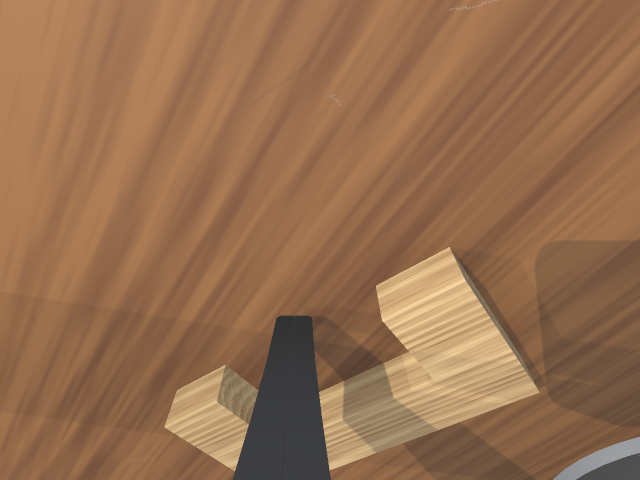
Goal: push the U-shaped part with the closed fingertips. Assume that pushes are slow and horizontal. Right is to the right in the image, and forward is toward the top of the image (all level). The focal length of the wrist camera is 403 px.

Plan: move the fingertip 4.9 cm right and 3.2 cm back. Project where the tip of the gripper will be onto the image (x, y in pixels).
[457, 395]

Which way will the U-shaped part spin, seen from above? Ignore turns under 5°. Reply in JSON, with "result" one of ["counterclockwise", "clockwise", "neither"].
{"result": "clockwise"}
